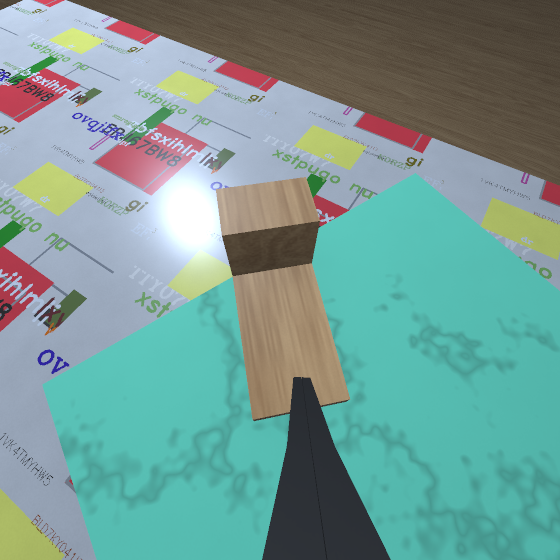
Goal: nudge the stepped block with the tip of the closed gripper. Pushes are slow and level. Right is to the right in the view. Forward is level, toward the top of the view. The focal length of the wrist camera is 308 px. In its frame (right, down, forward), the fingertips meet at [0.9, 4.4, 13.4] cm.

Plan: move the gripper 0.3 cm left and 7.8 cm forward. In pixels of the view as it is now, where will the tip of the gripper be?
[291, 234]

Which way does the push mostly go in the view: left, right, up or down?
up

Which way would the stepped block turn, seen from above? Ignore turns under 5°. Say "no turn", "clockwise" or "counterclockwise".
counterclockwise
